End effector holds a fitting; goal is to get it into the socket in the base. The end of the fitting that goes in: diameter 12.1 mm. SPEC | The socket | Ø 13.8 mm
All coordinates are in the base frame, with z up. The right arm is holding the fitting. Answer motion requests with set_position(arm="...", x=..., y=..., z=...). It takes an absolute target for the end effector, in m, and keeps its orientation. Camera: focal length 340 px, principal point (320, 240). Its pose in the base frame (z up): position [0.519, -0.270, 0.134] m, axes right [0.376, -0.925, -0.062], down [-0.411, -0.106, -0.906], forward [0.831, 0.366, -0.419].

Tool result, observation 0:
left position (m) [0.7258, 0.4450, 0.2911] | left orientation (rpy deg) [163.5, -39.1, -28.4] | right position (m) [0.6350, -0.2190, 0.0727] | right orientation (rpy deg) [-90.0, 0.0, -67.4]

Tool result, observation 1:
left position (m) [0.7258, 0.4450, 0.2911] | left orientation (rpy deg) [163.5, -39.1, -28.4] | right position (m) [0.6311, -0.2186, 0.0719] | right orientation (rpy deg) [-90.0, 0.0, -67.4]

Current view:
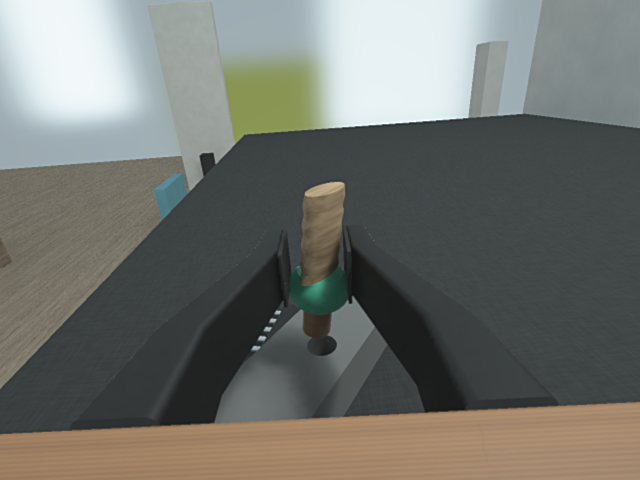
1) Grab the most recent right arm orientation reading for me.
[-90.0, 0.0, -67.4]
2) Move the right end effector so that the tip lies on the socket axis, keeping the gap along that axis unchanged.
set_position(arm="right", x=0.6359, y=-0.2184, z=0.0719)
